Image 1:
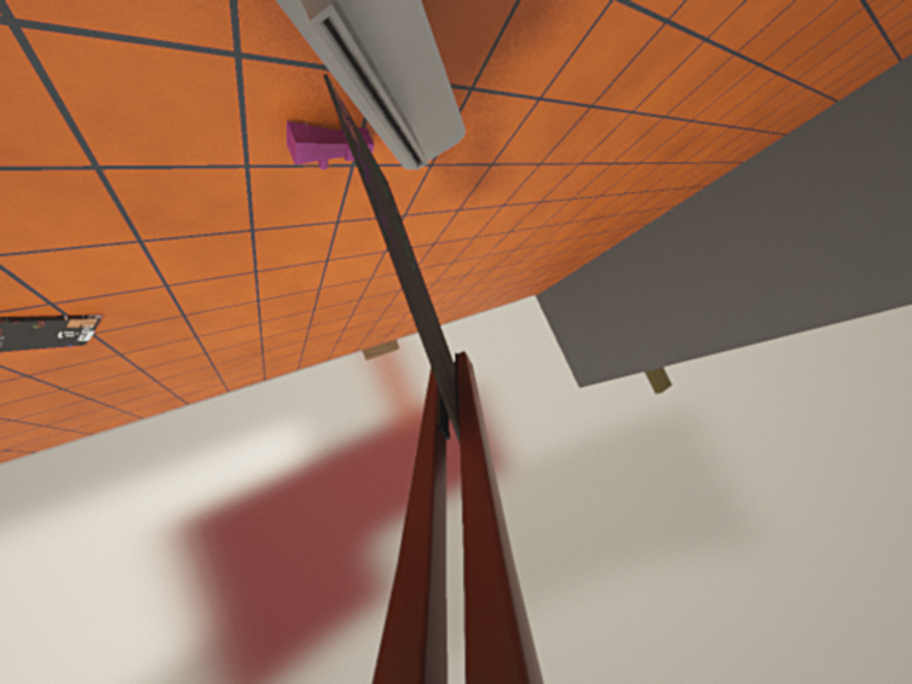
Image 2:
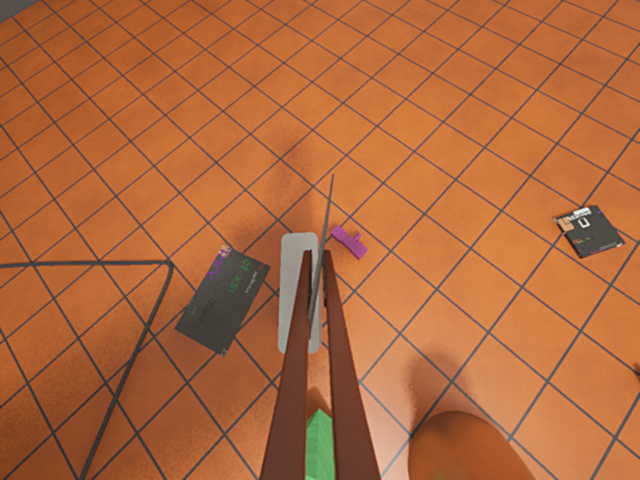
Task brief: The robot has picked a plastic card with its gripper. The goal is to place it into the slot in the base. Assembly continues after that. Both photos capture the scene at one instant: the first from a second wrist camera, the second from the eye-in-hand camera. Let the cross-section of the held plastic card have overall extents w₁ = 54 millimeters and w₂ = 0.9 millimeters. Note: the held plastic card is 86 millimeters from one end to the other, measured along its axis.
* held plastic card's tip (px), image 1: [364, 143]
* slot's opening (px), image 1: [386, 113]
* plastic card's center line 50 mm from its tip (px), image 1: [427, 315]
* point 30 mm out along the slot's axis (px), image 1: [429, 206]
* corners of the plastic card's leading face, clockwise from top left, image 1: [325, 79], [329, 77], [387, 180], [385, 180]
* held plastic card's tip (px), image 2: [316, 296]
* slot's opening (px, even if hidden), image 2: [304, 293]
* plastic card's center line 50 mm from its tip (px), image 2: [319, 270]
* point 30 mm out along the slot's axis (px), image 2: [297, 289]
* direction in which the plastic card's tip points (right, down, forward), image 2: [-0.04, 0.45, 0.89]
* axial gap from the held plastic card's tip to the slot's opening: 5.9 mm
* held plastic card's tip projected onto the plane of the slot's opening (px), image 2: [317, 296]
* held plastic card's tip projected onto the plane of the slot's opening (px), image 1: [356, 125]
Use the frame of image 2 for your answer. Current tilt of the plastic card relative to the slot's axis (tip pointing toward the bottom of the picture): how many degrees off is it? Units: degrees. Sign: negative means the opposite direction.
9
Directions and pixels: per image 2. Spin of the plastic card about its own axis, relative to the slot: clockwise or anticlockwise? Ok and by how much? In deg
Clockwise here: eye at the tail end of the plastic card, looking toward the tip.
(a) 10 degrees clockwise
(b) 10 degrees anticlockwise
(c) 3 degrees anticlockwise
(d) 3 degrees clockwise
a
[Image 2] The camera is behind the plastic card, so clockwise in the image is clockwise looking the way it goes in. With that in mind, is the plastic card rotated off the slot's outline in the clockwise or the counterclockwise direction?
It's rotated off in the clockwise direction.
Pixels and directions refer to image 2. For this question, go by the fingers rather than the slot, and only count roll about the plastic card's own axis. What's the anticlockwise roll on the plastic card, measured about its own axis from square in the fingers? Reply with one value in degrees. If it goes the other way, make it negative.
-10
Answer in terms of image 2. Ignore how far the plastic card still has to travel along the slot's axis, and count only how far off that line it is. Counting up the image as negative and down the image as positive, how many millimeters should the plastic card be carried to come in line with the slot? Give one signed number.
-2.0 mm
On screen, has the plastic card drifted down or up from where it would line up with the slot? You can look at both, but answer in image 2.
Down
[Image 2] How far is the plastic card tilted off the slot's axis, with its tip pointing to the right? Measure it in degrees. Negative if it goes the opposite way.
-6
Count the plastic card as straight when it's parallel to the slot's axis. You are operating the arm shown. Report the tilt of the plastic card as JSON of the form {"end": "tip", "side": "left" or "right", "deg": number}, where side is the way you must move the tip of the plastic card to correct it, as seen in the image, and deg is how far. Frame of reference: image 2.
{"end": "tip", "side": "right", "deg": 6}
